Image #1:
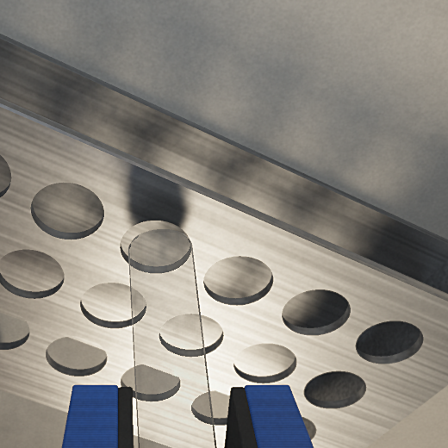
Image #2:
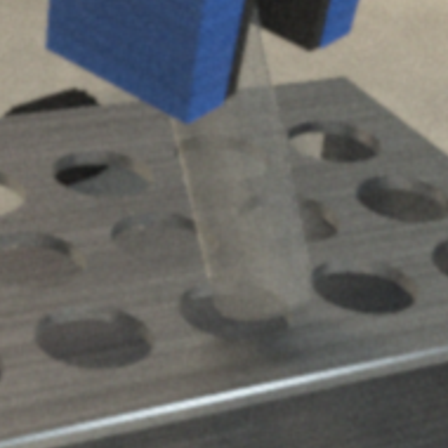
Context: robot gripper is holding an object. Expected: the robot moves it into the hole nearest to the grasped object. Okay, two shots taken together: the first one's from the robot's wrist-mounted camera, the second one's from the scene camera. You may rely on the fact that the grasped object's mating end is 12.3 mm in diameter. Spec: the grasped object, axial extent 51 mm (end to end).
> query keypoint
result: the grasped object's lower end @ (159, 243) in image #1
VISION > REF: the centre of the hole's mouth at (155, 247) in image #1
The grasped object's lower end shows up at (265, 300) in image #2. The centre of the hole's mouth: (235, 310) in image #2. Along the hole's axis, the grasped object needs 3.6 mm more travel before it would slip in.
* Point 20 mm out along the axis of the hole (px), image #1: (155, 327)
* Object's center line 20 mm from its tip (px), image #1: (168, 346)
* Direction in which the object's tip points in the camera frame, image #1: [-0.04, -0.79, 0.61]
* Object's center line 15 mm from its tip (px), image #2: (240, 187)
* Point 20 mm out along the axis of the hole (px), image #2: (253, 166)
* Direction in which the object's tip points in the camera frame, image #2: [0.20, 0.87, 0.45]
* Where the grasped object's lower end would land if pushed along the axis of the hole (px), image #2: (261, 325)
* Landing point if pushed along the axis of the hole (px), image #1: (159, 230)
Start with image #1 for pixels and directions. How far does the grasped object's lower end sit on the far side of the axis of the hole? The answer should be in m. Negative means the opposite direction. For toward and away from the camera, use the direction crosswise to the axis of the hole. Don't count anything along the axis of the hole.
-0.0045
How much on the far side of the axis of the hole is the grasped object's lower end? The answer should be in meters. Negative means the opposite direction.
-0.0045
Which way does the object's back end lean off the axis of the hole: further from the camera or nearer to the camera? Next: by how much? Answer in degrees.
Further, 19°
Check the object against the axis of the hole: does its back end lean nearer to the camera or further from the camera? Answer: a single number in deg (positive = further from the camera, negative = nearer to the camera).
19
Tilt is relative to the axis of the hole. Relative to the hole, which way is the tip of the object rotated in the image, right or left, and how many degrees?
Left, 4 degrees
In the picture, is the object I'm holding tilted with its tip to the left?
Yes
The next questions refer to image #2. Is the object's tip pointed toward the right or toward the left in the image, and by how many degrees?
Toward the right, 19°
